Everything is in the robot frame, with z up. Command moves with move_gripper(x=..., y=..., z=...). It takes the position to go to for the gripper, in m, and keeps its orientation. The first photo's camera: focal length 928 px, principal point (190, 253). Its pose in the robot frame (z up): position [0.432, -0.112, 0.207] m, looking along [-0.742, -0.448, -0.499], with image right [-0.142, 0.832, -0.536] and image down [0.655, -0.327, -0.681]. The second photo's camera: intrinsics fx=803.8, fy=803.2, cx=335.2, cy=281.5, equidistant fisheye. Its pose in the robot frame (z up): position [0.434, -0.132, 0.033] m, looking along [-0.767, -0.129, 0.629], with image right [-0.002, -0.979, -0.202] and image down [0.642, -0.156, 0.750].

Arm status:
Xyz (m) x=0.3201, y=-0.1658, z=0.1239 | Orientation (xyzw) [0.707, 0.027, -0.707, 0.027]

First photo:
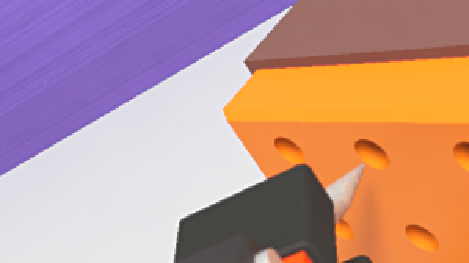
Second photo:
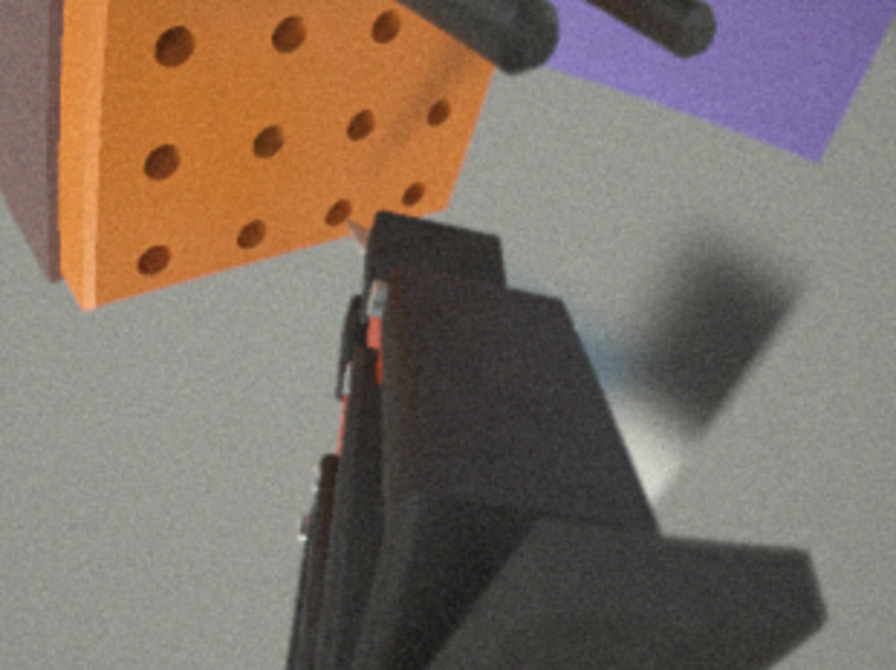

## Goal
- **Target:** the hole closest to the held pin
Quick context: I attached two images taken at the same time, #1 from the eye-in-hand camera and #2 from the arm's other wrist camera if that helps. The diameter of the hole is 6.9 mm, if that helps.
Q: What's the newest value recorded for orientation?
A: [0.707, 0.027, -0.707, 0.027]
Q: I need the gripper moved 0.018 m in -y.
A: move_gripper(x=0.3201, y=-0.1838, z=0.1239)
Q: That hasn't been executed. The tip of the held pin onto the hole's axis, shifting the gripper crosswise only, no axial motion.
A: move_gripper(x=0.3201, y=-0.1658, z=0.1239)
